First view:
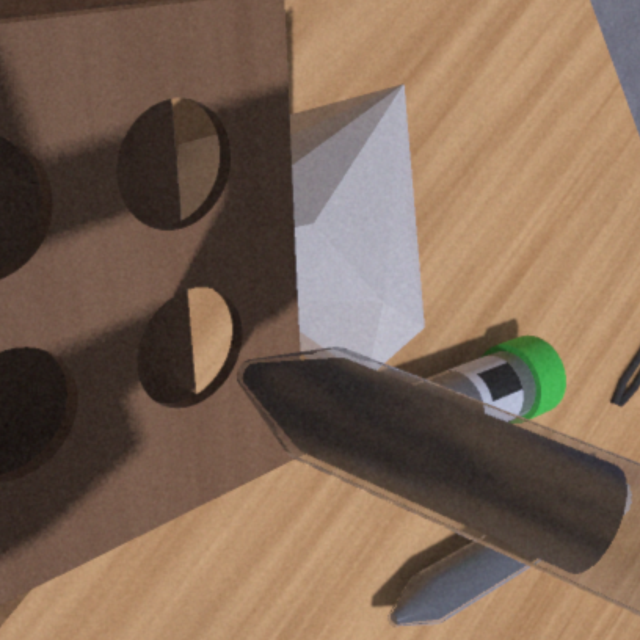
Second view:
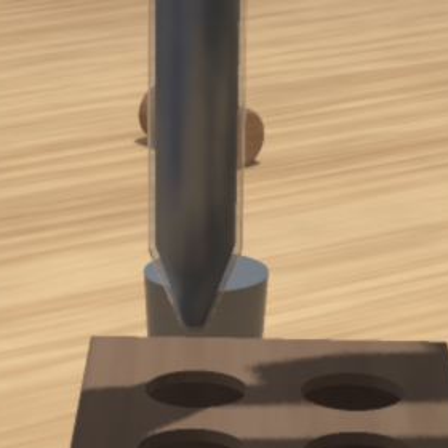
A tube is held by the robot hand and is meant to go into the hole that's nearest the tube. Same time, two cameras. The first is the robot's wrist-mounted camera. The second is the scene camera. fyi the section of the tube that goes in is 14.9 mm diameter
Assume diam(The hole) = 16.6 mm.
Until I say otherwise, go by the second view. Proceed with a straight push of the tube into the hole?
Yes. It's lined up and straight, so slide it straight in.
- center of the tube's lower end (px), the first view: [248, 372]
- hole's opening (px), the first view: [191, 348]
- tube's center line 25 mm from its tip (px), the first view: [392, 434]
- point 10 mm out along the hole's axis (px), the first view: [244, 370]
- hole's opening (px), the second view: [196, 388]
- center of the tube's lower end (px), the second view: [194, 328]
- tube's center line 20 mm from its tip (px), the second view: [195, 208]
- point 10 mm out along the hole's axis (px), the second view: [197, 330]
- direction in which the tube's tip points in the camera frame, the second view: [0.02, 0.92, 0.39]
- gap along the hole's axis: 10 mm
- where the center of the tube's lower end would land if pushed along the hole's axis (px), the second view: [193, 387]
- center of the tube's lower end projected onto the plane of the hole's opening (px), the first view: [194, 350]
